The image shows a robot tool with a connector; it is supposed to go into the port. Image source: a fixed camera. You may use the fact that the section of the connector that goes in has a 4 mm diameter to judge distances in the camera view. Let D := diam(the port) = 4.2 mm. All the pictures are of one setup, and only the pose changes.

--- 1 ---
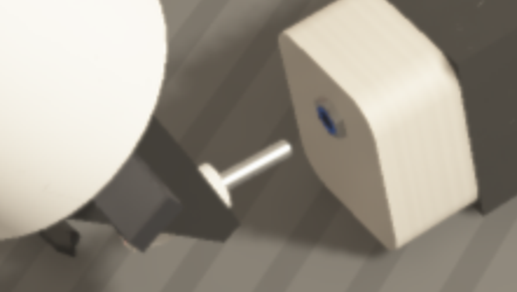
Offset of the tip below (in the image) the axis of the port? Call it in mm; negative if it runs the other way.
1
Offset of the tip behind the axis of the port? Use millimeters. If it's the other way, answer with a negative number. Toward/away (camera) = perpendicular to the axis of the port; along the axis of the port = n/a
1
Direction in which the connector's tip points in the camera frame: [0.82, -0.41, 0.41]

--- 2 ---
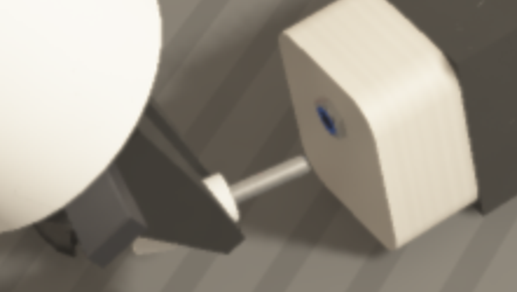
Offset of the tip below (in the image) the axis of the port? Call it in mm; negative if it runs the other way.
6
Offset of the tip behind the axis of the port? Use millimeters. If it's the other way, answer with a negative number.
-2
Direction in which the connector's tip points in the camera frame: [0.90, -0.37, 0.23]

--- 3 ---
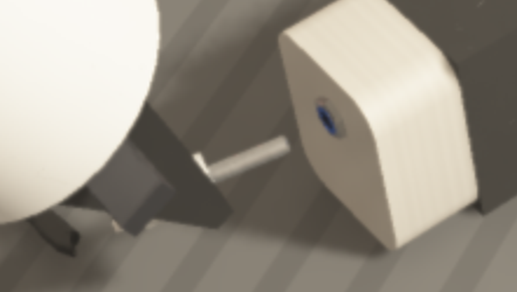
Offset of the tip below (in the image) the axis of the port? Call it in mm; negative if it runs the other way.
0
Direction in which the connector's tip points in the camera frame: [0.92, -0.37, 0.13]

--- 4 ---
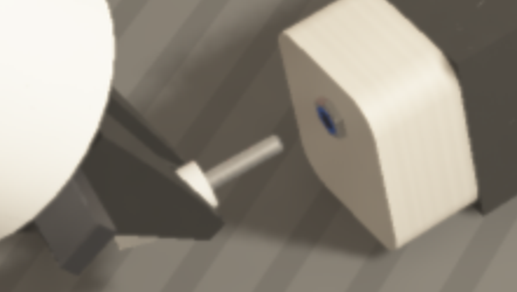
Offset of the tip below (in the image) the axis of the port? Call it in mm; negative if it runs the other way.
-1
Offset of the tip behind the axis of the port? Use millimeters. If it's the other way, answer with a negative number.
1
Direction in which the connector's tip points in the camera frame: [0.86, -0.46, 0.20]

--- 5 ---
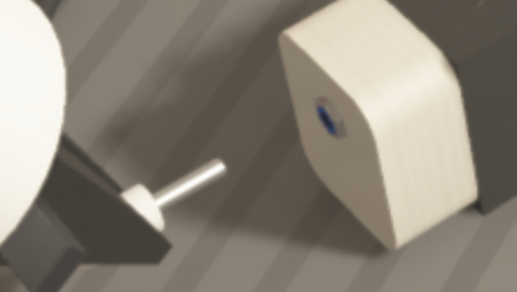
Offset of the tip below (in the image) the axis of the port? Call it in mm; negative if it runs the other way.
-3
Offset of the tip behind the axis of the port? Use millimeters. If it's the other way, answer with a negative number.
-1
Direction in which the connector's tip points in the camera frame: [0.81, -0.42, 0.41]

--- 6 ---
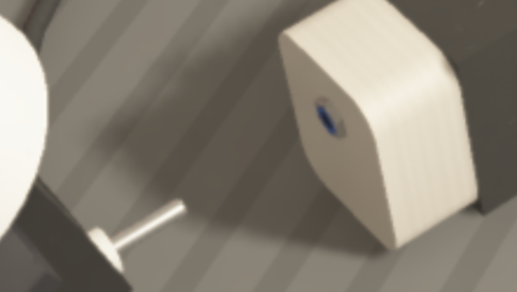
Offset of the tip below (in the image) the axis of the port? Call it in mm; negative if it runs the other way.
0
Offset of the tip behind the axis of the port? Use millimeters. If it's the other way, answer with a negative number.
0
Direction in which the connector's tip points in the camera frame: [0.81, -0.45, 0.37]

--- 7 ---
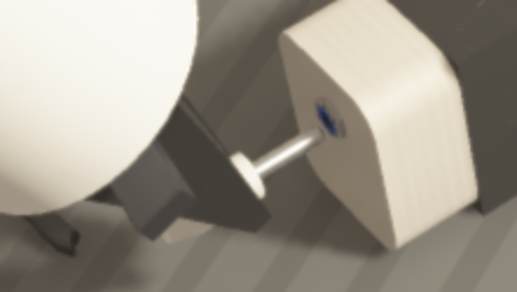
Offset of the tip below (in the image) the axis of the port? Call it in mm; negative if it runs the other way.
2
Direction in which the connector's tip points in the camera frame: [0.82, -0.45, 0.36]

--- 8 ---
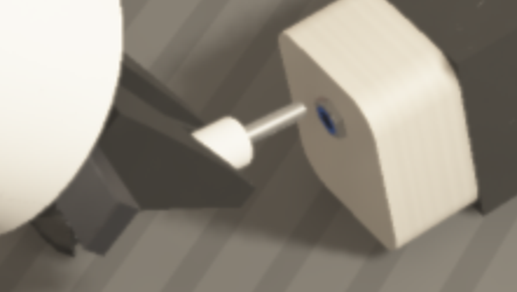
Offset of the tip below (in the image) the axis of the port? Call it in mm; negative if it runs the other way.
-5
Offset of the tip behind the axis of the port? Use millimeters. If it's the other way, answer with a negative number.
-5
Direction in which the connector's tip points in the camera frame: [0.74, -0.31, 0.59]
